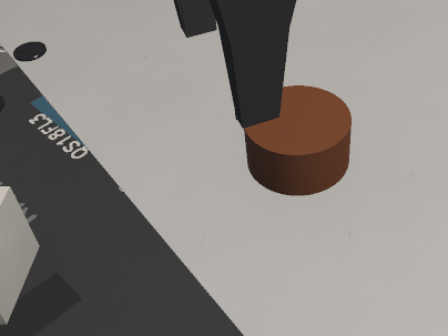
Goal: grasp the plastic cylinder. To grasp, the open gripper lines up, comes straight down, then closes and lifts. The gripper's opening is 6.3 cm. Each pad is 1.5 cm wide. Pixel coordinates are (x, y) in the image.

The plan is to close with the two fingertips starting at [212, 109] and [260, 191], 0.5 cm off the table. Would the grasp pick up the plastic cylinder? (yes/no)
no
